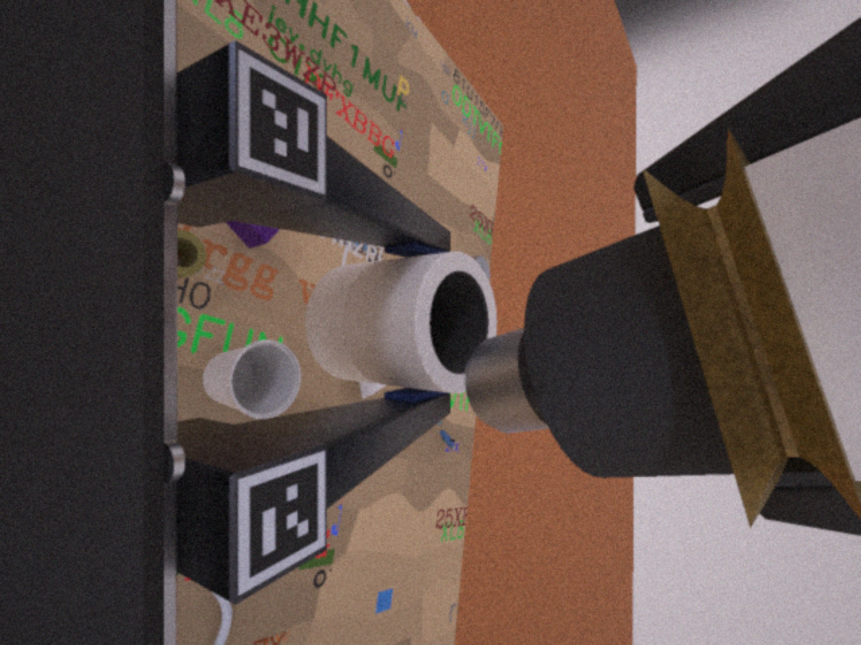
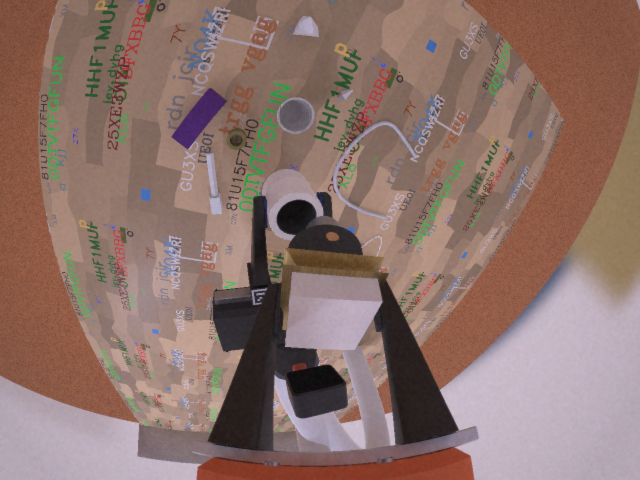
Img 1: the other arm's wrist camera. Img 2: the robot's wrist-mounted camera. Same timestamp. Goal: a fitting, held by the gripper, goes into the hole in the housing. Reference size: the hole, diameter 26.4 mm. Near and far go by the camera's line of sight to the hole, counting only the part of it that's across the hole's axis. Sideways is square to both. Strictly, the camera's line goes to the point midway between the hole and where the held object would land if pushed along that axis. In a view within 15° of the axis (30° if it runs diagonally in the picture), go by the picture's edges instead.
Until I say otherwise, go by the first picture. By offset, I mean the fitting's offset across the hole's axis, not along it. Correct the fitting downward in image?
No

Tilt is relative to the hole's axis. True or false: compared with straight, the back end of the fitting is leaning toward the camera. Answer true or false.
true

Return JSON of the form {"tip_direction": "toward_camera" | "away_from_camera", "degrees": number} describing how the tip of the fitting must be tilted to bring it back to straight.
{"tip_direction": "toward_camera", "degrees": 6}

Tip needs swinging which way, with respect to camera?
Toward the camera.

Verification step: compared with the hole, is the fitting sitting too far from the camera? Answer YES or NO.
NO

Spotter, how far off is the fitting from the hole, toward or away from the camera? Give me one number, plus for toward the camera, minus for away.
+1.4 mm

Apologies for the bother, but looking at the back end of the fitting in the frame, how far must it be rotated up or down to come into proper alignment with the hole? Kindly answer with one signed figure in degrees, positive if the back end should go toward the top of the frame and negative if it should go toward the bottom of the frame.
-15°
